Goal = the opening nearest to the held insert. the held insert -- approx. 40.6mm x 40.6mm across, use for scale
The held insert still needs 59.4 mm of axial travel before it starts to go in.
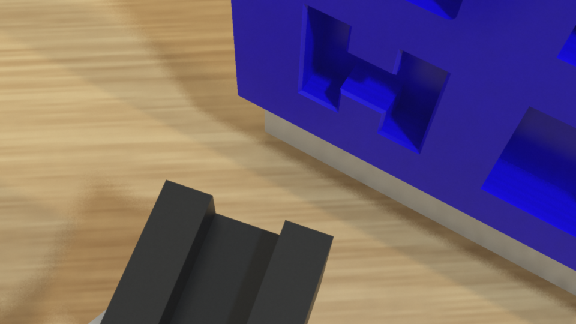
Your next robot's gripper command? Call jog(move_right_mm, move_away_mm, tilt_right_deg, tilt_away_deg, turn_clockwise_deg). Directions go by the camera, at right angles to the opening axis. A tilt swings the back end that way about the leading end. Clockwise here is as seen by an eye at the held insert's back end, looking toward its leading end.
jog(3.3, 4.4, -12, 0, -2)

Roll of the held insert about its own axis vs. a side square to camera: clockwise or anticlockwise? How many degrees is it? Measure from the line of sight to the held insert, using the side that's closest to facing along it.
7.7° anticlockwise

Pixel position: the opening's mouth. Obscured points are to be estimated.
x=365, y=84

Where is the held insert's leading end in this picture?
x=250, y=236

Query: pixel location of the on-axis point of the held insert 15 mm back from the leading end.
x=228, y=291

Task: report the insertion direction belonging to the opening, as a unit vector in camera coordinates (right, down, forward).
[0.51, -0.76, 0.41]

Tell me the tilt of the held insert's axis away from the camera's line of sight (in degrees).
72.9

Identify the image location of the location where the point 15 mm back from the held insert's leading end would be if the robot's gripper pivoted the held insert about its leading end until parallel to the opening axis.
x=217, y=285

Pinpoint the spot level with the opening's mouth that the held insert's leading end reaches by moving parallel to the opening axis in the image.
x=360, y=70

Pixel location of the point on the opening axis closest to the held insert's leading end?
x=258, y=247

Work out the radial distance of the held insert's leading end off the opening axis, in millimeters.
5.5
